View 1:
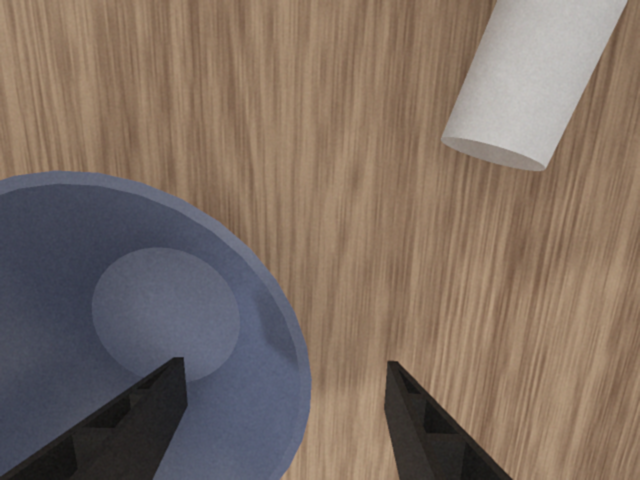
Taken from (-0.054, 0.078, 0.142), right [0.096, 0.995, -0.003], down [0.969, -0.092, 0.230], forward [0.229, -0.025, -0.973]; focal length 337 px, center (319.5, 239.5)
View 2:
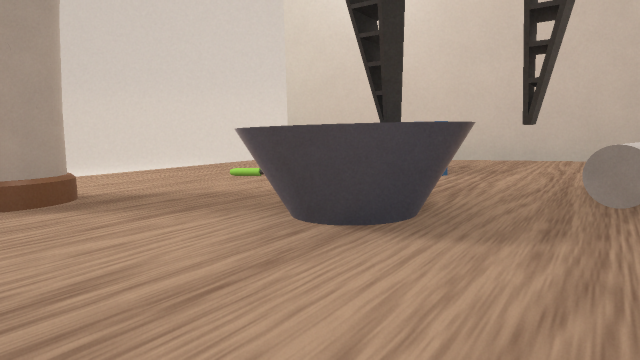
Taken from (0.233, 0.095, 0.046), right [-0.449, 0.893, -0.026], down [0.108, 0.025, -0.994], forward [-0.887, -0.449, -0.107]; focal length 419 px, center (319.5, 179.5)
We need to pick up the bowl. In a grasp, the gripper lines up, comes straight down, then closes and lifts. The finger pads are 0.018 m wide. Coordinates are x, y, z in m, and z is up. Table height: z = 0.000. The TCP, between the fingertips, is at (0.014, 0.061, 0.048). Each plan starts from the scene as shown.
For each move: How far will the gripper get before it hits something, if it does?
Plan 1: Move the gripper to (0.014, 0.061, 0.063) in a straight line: All the way
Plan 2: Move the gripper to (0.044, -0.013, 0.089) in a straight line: All the way
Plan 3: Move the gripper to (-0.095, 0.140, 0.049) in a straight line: About 0.037 m
